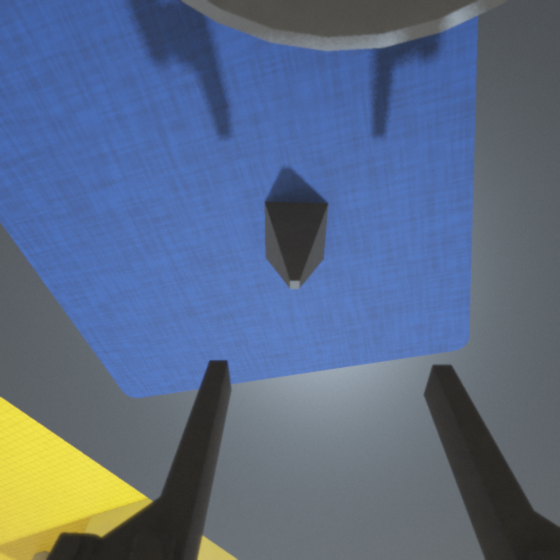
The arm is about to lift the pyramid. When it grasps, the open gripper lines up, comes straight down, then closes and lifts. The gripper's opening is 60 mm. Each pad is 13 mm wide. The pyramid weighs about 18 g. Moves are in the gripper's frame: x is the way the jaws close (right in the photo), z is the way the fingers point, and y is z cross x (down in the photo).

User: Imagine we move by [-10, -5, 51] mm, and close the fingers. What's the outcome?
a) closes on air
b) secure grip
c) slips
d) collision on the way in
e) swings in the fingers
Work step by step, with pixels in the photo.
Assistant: Open fingertips: [225, 275] and [368, 277]
Their height above the table: 43 mm
Way in: clear.
The fingers overlap it by 8 mm from their tips.
Width at the pads: 7 mm
Once gripped, the pads press on it about 15° from head-on.
Weight: about 18 g
Center of mass: [295, 244], 0 mm horizontally from the middle of where it's gripped
The pads can hold that.
Answer: b

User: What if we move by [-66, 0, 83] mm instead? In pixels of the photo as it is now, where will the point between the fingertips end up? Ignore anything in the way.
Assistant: [187, 250]

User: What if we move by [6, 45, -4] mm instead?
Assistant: [337, 472]

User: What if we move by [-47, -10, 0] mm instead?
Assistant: [169, 351]

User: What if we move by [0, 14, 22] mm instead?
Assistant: [321, 359]
